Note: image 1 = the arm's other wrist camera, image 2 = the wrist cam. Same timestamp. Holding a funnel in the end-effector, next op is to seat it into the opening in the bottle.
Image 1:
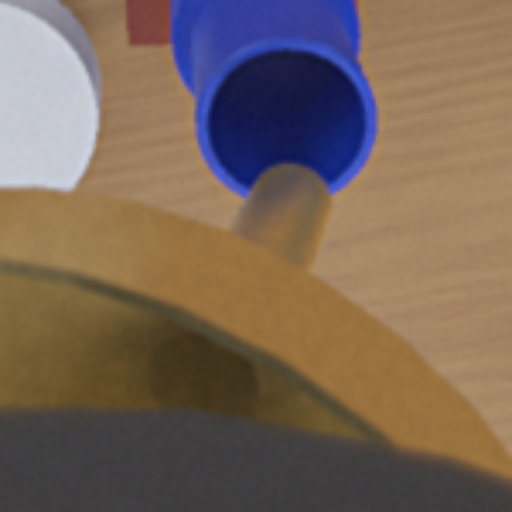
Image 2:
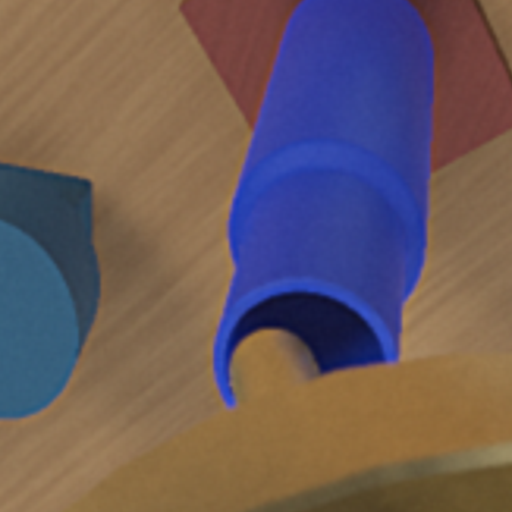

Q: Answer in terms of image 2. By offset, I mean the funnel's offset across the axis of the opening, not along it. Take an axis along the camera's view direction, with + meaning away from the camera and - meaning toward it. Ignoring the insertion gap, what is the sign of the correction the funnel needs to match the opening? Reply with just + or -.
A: +

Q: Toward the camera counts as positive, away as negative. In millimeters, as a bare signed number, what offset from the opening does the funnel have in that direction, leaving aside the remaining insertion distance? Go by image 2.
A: 4

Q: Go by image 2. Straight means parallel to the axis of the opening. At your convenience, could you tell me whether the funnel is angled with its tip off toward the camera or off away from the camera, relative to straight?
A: Away

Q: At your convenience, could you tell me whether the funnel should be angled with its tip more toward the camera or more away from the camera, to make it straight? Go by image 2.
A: Toward

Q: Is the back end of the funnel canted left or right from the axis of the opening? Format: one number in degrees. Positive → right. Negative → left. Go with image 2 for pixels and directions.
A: 11

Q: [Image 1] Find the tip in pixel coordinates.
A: (291, 202)

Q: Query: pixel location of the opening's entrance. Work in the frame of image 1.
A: (286, 124)

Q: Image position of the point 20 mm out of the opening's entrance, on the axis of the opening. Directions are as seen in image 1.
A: (302, 188)

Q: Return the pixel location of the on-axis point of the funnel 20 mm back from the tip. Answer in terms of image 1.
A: (257, 273)

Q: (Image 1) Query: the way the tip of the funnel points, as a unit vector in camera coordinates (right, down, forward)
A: [0.34, -0.26, 0.91]

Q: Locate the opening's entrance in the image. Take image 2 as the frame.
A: (305, 370)

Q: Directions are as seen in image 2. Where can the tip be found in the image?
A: (272, 371)

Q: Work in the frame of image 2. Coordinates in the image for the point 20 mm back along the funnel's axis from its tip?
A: (299, 450)

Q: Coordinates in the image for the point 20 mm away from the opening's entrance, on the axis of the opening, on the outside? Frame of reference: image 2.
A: (289, 463)

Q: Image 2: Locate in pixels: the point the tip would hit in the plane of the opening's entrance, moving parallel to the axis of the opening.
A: (281, 327)

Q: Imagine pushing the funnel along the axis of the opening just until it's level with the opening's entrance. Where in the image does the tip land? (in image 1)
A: (284, 169)

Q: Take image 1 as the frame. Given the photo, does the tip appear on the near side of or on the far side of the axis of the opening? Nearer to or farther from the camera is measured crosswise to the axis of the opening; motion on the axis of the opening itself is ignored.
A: far side

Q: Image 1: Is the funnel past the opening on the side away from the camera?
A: Yes
